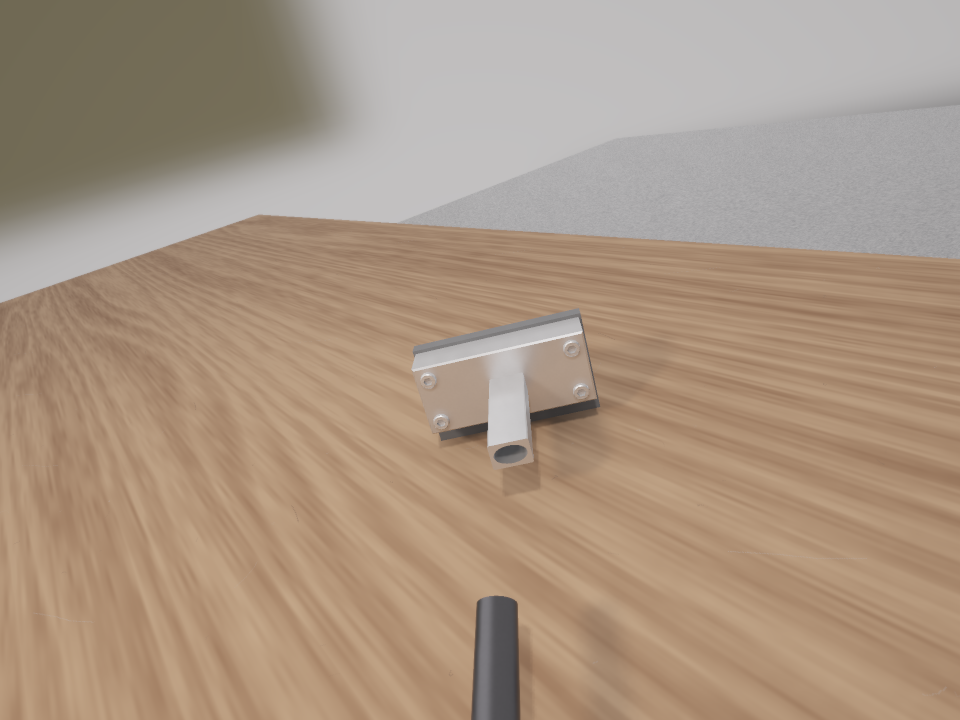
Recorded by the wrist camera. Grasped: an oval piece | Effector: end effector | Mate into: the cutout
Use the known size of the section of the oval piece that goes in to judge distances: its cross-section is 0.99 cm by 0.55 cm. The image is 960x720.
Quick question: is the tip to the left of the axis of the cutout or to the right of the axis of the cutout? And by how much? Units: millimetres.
left, 4.2 mm
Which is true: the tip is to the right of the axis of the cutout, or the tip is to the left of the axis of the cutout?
left
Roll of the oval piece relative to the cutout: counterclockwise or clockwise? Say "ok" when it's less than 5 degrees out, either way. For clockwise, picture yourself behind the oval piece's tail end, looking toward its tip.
clockwise
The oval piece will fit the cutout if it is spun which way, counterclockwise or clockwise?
counterclockwise
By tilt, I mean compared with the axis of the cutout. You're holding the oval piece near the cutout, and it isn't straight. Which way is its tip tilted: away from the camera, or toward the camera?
toward
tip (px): [497, 603]
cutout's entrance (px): [510, 454]
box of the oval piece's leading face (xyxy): [476, 594, 517, 611]
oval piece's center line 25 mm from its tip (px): [496, 694]
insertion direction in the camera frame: [0.02, -0.40, 0.91]
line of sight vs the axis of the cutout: 32 degrees
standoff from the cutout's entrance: 66.2 mm
